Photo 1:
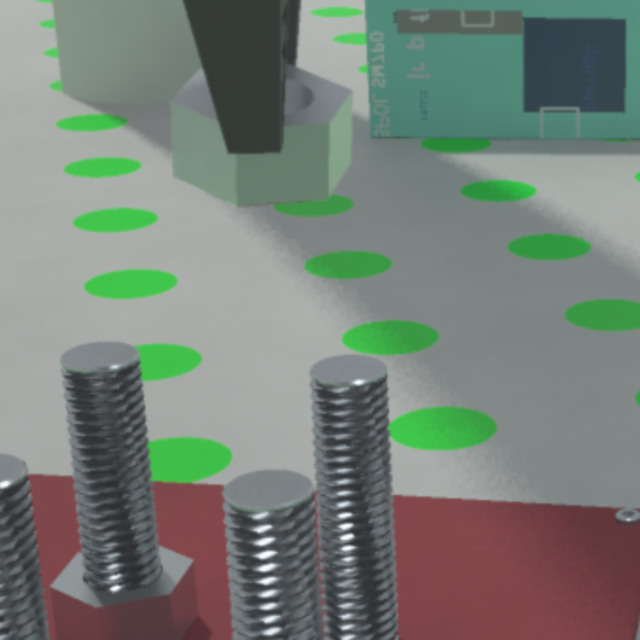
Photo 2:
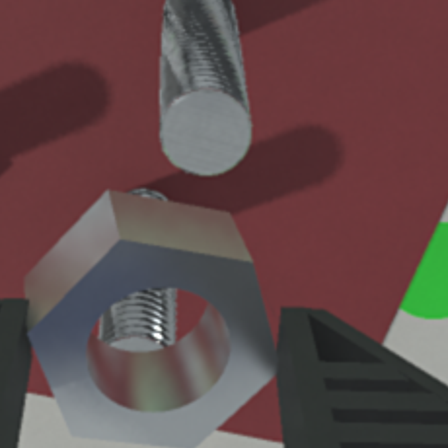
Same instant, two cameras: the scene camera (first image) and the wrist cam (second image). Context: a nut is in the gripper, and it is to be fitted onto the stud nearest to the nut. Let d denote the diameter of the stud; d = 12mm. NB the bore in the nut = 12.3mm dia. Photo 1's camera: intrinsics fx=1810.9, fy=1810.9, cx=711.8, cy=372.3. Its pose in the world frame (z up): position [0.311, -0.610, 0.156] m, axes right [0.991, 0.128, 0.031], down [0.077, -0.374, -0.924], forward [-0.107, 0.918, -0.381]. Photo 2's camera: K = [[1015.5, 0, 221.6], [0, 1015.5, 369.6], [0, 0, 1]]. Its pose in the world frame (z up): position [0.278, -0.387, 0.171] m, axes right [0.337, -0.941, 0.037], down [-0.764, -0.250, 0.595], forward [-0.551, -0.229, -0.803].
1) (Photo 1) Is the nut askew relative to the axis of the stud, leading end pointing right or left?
Left

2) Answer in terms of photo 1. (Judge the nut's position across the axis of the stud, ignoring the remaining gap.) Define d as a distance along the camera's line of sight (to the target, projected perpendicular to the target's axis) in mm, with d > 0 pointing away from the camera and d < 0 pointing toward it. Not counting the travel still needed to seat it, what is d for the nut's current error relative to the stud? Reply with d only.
7

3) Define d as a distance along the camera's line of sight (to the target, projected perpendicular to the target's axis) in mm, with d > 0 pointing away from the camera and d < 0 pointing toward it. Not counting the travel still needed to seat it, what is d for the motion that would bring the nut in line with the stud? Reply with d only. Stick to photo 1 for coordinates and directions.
-7

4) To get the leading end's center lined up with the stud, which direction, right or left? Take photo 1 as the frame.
Left

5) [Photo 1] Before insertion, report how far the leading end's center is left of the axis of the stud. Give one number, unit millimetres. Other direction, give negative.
-2

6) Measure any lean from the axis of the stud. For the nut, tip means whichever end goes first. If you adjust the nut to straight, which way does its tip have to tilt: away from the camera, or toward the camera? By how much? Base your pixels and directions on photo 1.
Toward the camera, 9 degrees

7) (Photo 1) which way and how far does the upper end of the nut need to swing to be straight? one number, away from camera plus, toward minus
+9°
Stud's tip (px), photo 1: [268, 487]
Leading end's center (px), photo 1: [263, 171]
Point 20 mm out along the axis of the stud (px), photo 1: [258, 343]
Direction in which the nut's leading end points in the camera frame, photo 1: [-0.12, 0.86, 0.50]
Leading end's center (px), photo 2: [144, 295]
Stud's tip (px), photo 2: [206, 134]
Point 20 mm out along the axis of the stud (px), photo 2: [210, 209]
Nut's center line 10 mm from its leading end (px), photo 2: [158, 351]
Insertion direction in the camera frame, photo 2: [-0.04, -0.60, 0.80]
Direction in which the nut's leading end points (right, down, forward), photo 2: [-0.19, -0.54, 0.82]
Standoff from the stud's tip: 40 mm
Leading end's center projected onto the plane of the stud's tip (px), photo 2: [152, 121]
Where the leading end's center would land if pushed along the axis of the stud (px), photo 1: [283, 464]

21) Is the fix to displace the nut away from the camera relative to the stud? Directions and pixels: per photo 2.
Yes

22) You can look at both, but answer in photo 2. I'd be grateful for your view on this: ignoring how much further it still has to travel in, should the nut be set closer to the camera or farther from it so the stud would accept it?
farther
